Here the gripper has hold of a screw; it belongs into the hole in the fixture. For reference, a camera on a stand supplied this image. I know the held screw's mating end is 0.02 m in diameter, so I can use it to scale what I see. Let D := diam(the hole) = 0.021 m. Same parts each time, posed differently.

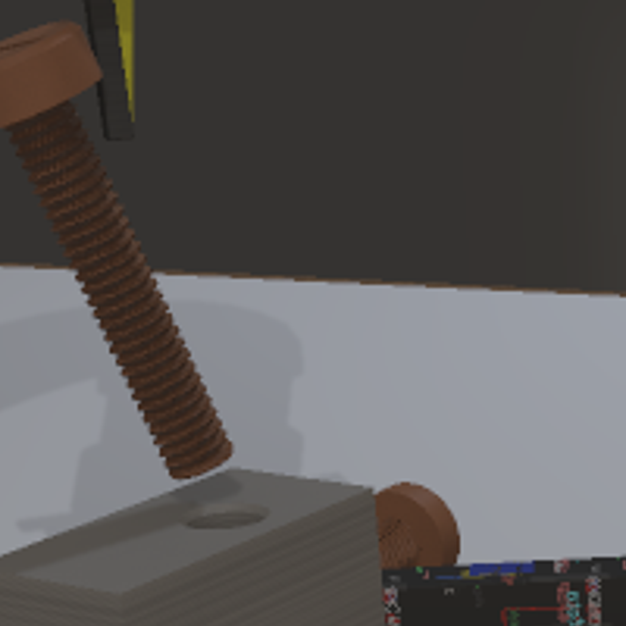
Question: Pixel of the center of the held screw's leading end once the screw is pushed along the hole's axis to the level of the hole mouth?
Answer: (207, 501)
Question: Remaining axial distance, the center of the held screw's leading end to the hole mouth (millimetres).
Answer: 11 mm

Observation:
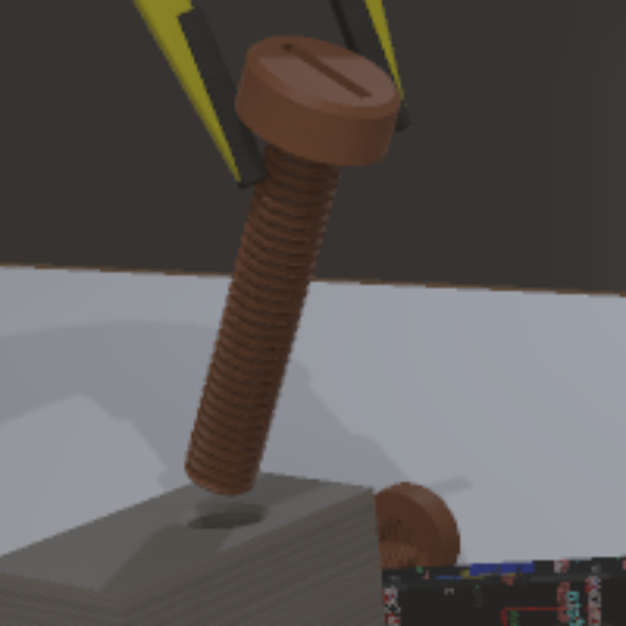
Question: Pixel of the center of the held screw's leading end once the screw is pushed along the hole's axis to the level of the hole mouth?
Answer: (223, 516)
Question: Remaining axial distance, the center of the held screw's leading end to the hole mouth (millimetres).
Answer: 11 mm
